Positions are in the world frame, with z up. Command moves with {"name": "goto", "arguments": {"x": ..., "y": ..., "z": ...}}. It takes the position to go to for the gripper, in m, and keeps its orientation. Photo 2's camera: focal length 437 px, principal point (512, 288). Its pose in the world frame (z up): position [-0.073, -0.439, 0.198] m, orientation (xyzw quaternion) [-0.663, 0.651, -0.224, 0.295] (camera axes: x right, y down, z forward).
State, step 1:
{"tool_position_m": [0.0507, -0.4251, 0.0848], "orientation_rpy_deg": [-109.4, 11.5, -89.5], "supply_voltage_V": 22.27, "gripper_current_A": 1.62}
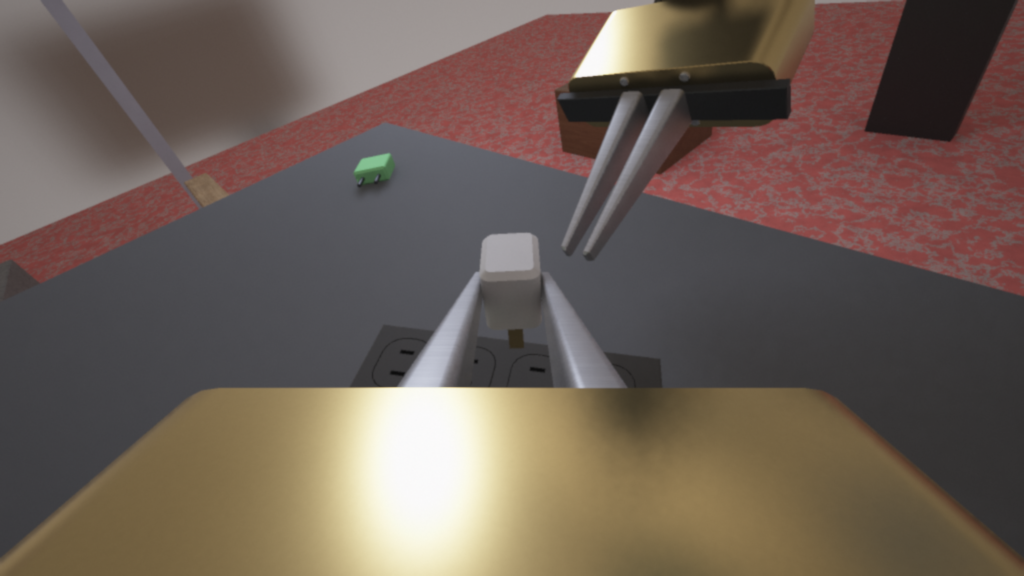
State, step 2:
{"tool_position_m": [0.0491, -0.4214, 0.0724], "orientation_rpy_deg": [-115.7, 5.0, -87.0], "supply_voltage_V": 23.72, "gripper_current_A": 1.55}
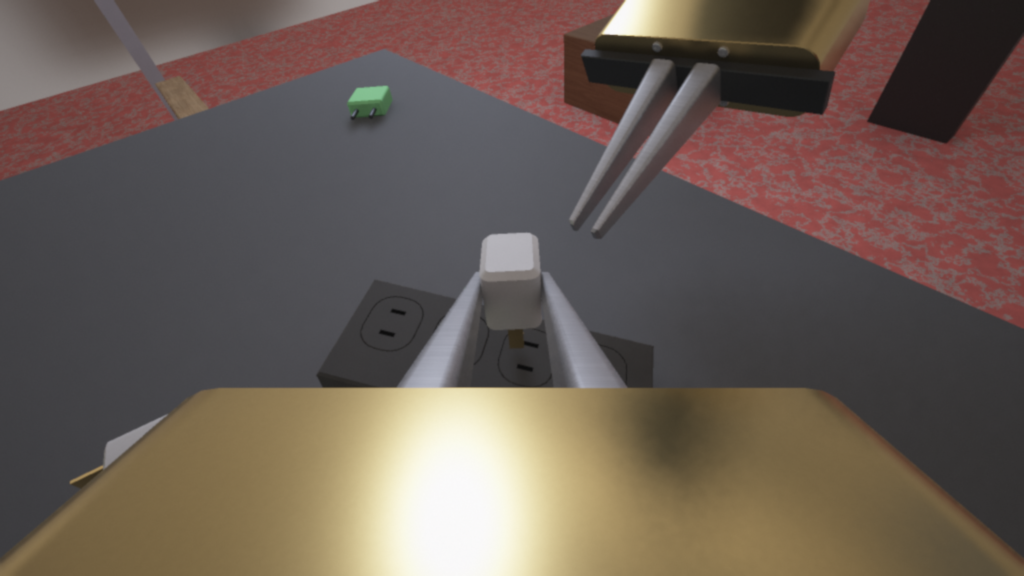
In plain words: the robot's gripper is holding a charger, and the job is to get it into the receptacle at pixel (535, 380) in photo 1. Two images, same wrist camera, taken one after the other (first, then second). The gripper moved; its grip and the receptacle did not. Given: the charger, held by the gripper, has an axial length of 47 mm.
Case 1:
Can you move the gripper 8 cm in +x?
{"name": "goto", "arguments": {"x": 0.1291, "y": -0.4214, "z": 0.0724}}
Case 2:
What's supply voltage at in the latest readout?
23.72 V
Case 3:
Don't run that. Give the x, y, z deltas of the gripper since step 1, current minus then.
[-0.0016, 0.0037, -0.0124]
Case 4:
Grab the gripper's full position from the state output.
[0.0491, -0.4214, 0.0724]
